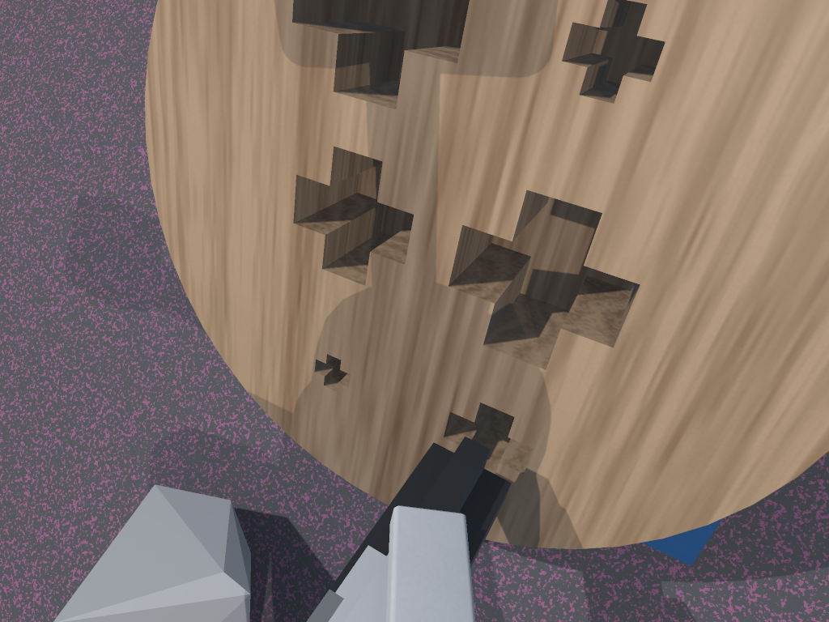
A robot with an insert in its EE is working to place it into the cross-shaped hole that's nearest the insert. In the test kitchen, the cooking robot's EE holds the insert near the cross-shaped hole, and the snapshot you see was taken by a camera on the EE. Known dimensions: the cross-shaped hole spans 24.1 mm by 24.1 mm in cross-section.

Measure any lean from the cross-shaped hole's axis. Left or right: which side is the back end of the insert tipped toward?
Left
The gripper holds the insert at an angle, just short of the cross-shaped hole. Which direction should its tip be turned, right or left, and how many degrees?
Left, 2 degrees
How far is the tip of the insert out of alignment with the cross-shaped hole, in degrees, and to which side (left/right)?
2 degrees, right
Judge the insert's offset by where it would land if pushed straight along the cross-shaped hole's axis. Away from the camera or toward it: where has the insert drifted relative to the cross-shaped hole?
Toward it
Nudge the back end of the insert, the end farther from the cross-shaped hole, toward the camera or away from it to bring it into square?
Toward the camera
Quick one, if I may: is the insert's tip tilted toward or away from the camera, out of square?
Toward
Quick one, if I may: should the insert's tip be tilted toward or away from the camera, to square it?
Away
